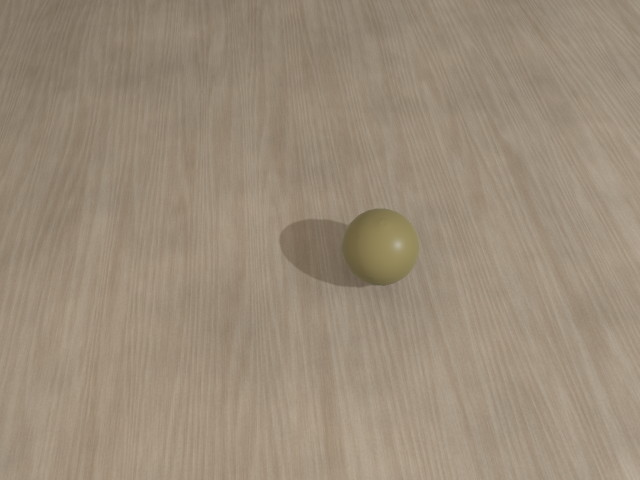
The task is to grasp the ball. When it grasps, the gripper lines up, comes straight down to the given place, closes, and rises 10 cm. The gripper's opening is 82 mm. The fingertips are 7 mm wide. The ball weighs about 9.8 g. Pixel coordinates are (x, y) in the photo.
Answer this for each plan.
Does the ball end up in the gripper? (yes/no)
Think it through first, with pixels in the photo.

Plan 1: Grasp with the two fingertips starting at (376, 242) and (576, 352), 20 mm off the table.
Way in: a finger hits the ball at (380, 222).
Answer: no
